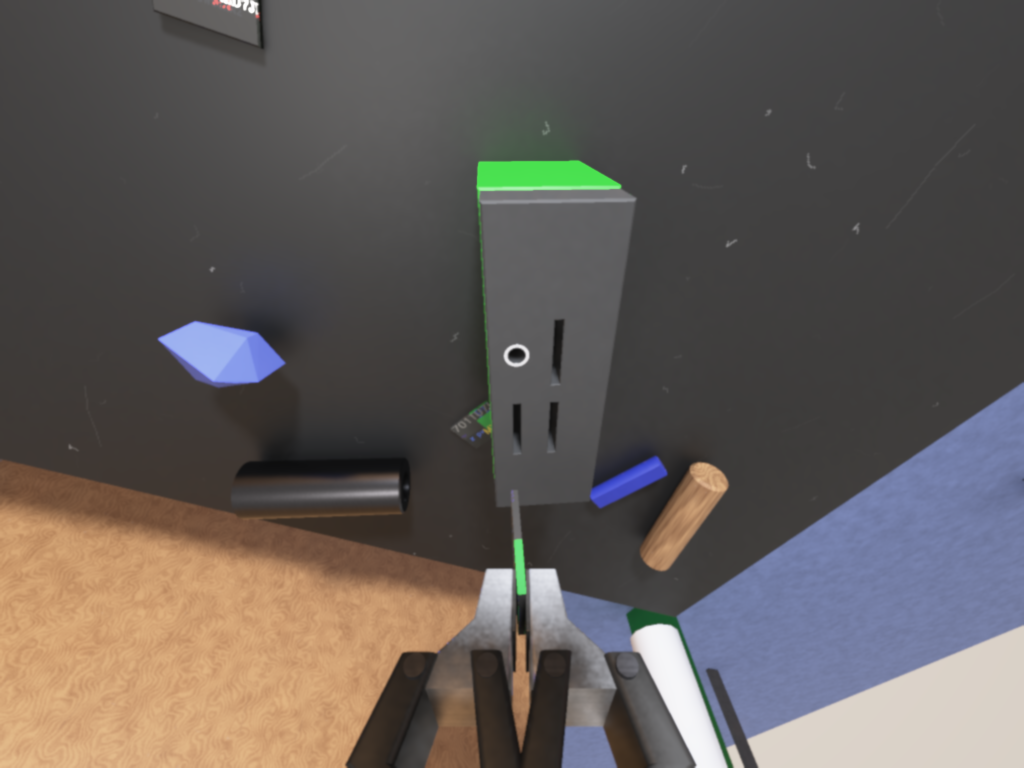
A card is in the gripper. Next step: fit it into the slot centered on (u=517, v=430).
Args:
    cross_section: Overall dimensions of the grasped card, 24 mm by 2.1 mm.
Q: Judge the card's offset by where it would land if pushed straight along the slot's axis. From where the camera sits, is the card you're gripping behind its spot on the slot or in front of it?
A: Behind
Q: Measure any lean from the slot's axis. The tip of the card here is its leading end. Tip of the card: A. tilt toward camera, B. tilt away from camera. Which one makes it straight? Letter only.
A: B
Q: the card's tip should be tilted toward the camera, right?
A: no
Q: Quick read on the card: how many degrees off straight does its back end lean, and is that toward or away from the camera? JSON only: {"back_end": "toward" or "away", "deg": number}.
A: {"back_end": "away", "deg": 2}
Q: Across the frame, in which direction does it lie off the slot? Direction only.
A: left
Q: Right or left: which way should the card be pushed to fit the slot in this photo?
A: It should be pushed to the right.
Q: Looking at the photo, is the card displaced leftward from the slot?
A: Yes
